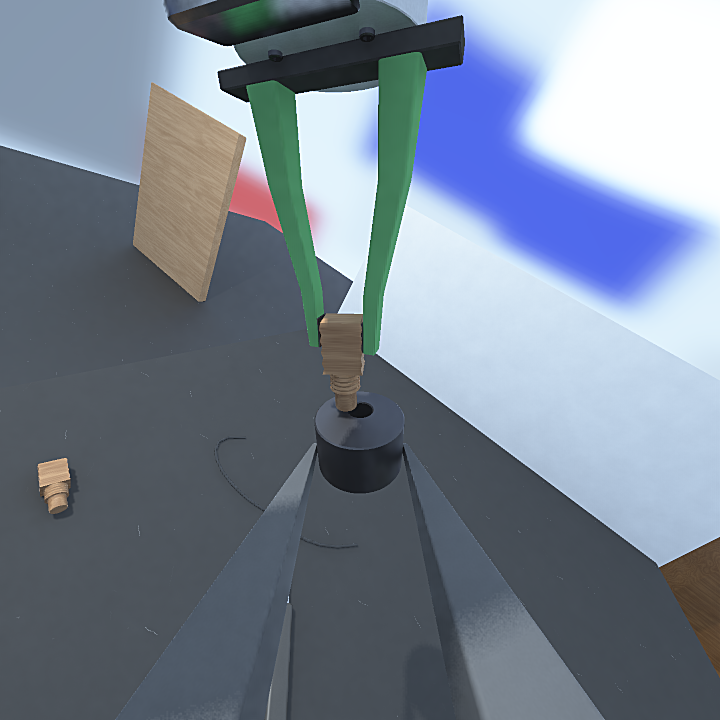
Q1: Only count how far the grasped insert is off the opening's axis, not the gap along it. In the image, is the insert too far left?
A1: Yes
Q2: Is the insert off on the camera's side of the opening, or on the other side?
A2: the other side
